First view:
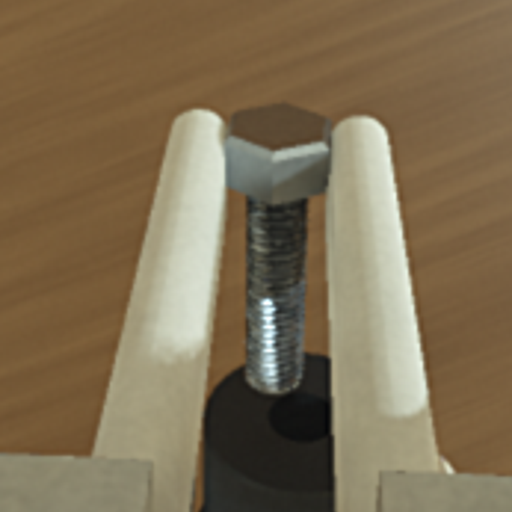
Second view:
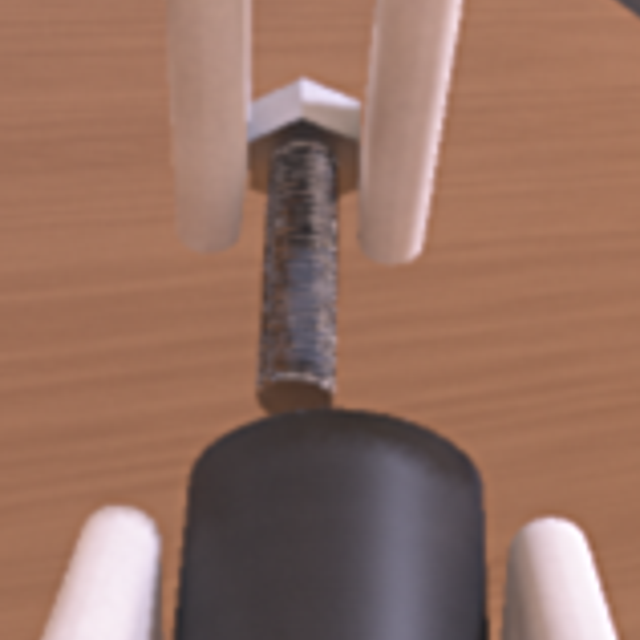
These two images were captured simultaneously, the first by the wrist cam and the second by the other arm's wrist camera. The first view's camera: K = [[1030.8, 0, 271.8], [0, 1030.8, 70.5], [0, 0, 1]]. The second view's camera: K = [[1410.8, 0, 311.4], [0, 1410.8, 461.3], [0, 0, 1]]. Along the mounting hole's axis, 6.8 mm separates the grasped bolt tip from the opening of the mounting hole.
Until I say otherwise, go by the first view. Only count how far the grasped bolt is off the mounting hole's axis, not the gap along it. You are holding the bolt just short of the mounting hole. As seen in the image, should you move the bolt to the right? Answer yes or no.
Yes
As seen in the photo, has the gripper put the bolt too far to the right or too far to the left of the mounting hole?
It has put it too far to the left.
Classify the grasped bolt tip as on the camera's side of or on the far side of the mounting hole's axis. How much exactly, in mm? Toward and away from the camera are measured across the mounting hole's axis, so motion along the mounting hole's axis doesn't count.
camera's side, 1.5 mm
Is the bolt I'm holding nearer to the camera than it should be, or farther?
It's nearer than it should be.
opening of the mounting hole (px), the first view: [302, 416]
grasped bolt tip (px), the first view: [273, 374]
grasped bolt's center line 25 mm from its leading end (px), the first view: [278, 162]
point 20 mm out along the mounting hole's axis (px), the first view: [310, 260]
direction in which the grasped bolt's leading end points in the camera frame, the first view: [-0.02, 0.90, 0.43]
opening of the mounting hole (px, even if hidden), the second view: [335, 490]
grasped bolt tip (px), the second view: [295, 400]
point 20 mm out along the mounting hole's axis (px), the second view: [342, 278]
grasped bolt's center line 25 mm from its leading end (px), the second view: [304, 155]
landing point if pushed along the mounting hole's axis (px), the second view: [291, 477]
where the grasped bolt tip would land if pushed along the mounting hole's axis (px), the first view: [271, 425]
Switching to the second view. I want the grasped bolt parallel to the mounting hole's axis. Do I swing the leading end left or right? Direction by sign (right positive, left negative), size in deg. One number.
-1
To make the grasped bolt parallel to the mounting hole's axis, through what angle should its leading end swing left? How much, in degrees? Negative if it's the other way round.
+1
